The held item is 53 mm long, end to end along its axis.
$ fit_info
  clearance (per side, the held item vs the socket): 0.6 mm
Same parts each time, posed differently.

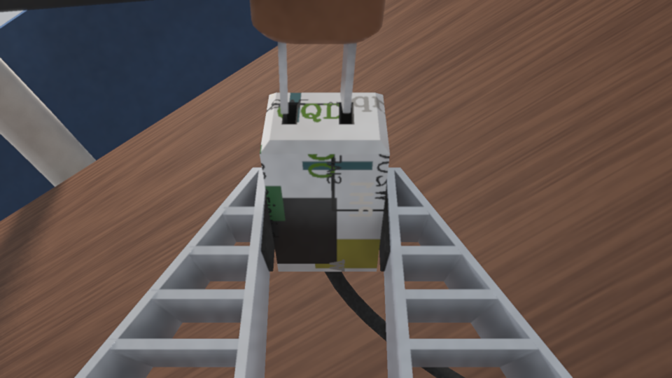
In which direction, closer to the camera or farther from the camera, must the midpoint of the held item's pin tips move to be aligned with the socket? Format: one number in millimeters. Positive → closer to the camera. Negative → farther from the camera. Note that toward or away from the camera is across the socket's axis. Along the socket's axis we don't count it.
-5.8
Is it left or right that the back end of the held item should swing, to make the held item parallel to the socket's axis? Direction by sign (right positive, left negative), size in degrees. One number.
-3
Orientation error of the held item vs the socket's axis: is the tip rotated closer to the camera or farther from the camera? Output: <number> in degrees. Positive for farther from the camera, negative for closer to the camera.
0
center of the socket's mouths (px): [318, 113]
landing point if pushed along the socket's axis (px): [315, 129]
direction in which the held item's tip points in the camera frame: [-0.05, 0.69, 0.72]

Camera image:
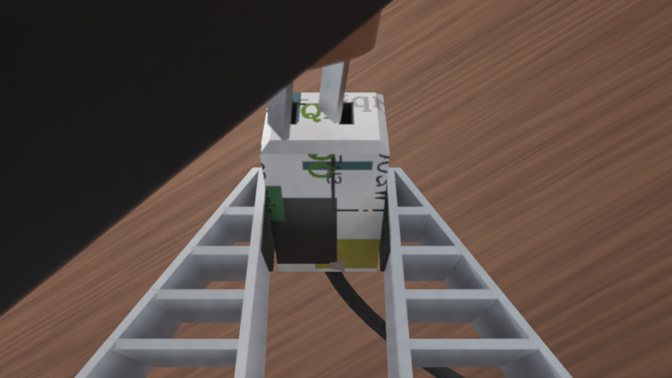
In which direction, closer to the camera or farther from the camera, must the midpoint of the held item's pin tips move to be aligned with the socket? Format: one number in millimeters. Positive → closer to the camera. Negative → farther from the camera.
-8.0
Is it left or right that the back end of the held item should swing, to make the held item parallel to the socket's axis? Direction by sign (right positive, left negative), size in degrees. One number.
-7
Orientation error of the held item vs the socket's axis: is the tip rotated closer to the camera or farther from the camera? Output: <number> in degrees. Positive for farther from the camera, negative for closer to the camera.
-2
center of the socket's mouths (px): [318, 113]
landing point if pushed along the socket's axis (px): [304, 136]
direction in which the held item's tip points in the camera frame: [-0.13, 0.71, 0.69]

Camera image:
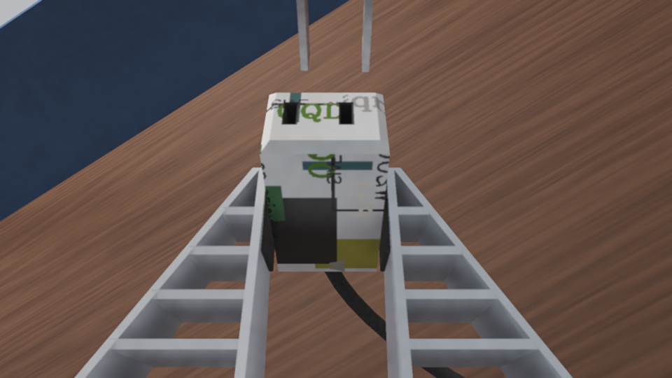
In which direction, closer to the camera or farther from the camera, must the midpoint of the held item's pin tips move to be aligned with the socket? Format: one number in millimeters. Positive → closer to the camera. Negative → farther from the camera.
2.2
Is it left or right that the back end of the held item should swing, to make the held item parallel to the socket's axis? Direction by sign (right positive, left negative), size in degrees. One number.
0
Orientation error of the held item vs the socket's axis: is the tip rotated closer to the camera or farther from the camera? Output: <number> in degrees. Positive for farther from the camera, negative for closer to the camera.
0
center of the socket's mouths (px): [318, 113]
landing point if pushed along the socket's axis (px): [335, 106]
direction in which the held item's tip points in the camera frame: [0.00, 0.69, 0.73]

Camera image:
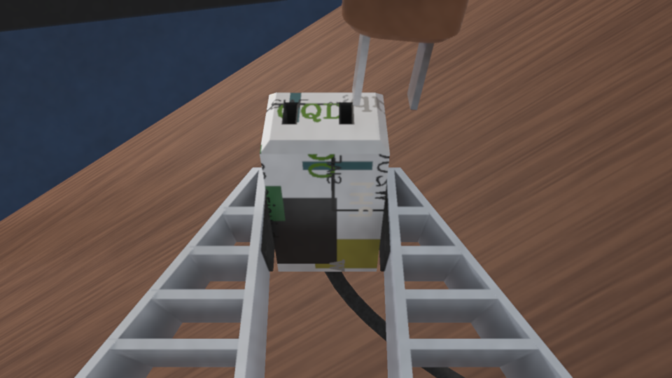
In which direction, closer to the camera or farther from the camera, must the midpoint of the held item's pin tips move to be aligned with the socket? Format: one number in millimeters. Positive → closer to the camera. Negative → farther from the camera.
1.4
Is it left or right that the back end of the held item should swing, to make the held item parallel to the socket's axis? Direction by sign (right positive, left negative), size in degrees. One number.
-5
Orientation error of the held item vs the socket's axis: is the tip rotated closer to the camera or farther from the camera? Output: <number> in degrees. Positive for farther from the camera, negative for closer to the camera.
-3
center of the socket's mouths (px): [318, 113]
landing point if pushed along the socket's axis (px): [382, 110]
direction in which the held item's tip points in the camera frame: [-0.10, 0.72, 0.69]

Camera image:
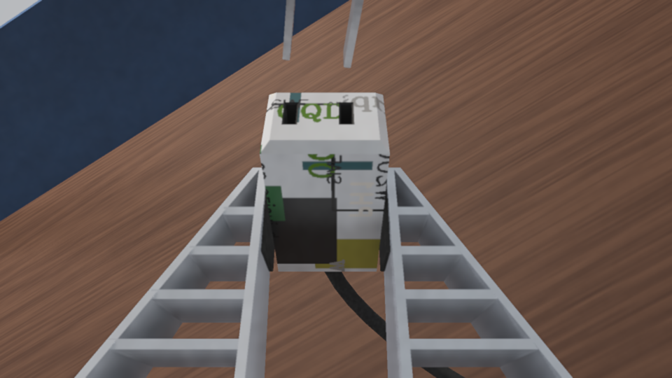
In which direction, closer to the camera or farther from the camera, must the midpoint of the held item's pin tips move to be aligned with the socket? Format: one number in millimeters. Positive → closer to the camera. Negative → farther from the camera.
2.9
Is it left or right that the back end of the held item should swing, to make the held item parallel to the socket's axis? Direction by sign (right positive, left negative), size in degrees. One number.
-8
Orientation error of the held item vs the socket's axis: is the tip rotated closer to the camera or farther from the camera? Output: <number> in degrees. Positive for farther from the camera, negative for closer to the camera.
1
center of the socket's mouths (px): [318, 113]
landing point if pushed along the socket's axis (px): [318, 105]
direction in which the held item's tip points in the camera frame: [-0.14, 0.67, 0.73]

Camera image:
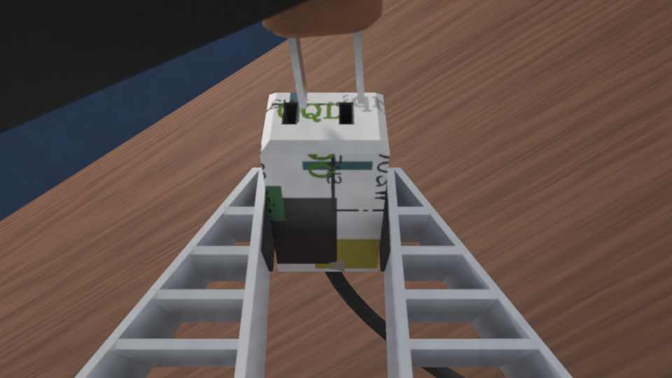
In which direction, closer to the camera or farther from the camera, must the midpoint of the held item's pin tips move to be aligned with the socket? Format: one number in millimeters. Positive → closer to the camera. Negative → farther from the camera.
-0.2
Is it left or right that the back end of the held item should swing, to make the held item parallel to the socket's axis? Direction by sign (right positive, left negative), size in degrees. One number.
5
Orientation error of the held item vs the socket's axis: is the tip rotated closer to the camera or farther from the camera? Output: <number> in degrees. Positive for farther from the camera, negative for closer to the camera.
-4
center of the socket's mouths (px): [318, 113]
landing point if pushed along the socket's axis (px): [332, 113]
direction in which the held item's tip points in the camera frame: [0.09, 0.74, 0.67]

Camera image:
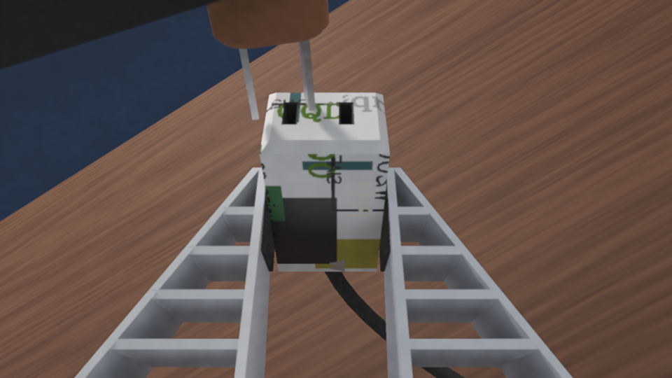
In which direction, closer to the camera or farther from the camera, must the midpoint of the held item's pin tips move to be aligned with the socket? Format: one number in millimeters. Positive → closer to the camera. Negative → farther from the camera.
1.2
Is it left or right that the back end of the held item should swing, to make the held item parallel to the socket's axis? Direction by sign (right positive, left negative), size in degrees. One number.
2
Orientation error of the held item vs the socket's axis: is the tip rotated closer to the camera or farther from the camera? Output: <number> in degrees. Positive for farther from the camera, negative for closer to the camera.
-7
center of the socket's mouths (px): [318, 113]
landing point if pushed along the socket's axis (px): [282, 111]
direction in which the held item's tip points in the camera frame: [0.05, 0.77, 0.64]

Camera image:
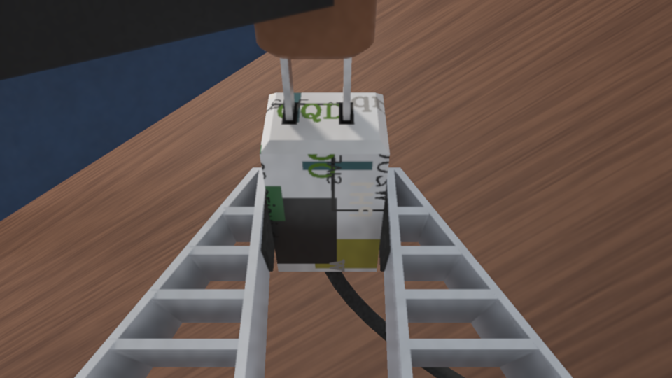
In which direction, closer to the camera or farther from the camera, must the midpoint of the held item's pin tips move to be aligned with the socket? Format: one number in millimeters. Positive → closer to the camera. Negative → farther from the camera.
0.0
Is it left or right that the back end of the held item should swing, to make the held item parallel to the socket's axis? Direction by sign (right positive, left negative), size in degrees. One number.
0
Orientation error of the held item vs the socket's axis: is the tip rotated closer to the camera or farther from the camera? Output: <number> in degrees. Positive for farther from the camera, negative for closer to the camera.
0
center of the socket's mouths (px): [318, 113]
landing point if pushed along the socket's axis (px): [318, 113]
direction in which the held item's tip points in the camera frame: [0.00, 0.69, 0.73]
